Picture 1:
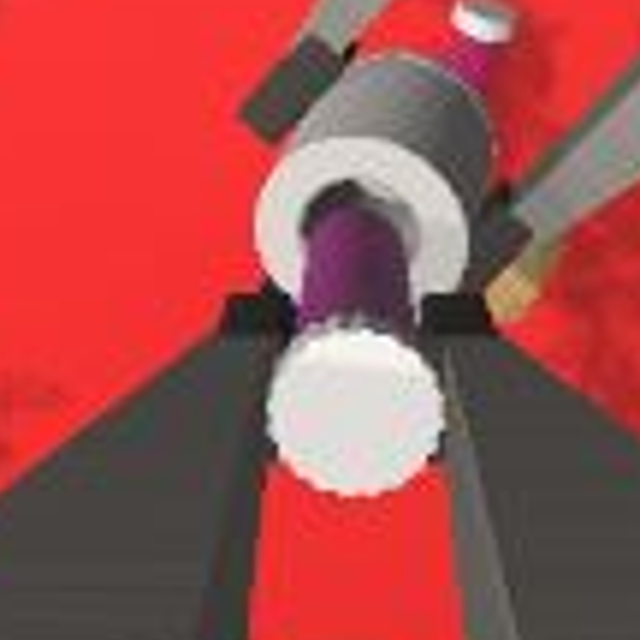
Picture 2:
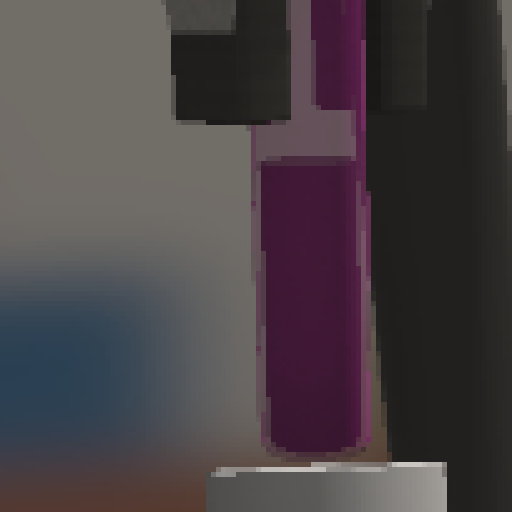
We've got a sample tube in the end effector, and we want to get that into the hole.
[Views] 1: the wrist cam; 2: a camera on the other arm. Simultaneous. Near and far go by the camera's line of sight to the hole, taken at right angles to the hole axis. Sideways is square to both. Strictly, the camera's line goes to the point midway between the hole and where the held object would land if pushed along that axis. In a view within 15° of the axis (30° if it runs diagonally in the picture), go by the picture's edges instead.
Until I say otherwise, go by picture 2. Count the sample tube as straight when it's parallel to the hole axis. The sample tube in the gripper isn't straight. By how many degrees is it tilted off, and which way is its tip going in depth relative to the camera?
18°, tip away from the camera

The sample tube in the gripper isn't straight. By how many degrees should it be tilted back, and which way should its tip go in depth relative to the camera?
18°, tip toward the camera

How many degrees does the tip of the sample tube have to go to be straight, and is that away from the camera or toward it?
18°, toward the camera

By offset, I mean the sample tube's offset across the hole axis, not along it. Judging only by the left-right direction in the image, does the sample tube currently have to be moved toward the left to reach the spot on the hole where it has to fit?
No
